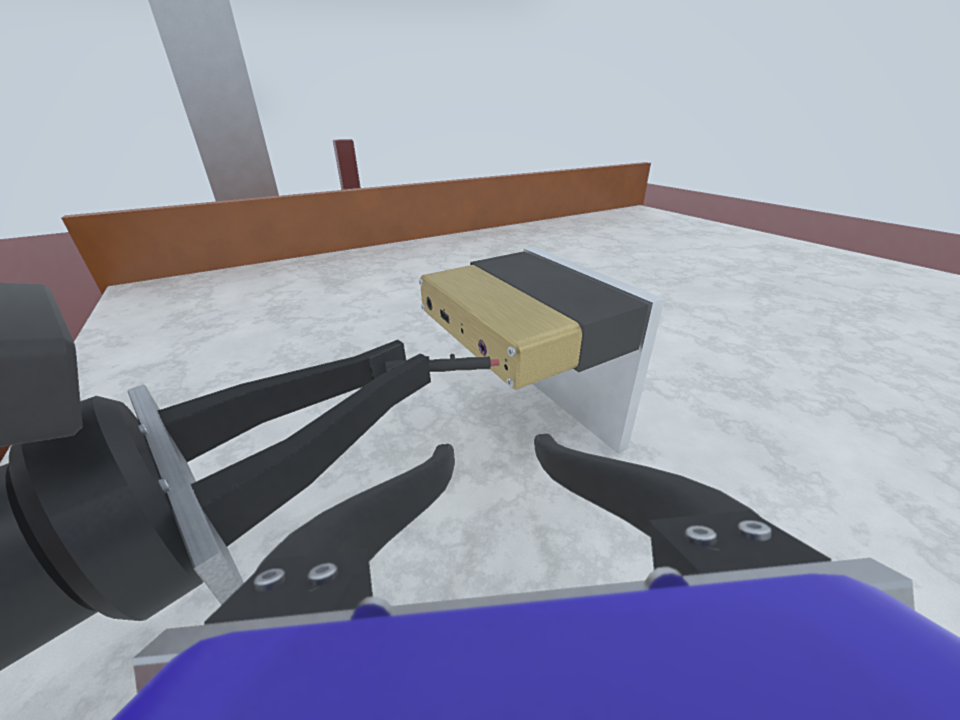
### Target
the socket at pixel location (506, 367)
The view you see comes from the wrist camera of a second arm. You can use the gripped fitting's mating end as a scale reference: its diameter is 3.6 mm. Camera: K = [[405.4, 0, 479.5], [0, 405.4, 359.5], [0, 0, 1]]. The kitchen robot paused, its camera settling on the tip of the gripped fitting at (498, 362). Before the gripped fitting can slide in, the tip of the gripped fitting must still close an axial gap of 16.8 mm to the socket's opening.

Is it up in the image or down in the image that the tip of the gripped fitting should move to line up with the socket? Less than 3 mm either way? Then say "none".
Down

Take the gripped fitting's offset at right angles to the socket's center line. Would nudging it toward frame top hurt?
Yes

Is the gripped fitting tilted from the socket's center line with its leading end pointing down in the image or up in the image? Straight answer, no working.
Down

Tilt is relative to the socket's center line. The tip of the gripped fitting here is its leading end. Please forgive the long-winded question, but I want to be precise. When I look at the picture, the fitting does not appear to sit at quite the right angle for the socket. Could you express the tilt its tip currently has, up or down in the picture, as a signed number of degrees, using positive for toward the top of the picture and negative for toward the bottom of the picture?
-15°

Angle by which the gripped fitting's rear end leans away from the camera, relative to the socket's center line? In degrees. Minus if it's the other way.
15

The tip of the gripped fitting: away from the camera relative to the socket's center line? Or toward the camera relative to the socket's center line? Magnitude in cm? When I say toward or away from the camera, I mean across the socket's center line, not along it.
Toward, 2.55 cm
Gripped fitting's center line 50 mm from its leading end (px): (394, 367)
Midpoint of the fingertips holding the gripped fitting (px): (414, 360)
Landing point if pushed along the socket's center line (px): (526, 353)
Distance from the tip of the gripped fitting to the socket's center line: 2.58 cm
